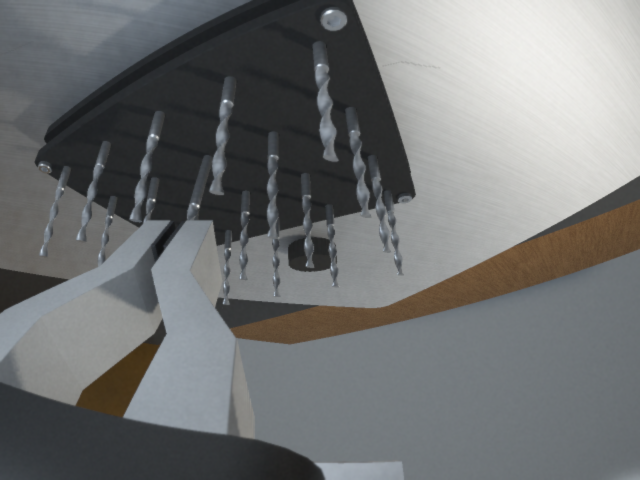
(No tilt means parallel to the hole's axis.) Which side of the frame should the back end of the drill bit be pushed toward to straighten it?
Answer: Right

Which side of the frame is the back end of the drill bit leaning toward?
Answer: Left

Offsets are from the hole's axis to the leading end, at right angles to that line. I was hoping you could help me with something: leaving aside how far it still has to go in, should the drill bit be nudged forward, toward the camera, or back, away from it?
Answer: back

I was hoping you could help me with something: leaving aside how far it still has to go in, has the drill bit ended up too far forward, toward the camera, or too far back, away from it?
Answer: forward

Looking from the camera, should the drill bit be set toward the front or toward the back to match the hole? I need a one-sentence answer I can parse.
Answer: It should be set toward the back.

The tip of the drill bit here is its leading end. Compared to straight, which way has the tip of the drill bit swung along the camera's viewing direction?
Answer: Away from the camera

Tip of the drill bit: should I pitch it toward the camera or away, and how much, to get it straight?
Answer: Toward, 6°

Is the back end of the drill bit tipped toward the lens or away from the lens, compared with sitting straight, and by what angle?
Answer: Toward the lens, 6°
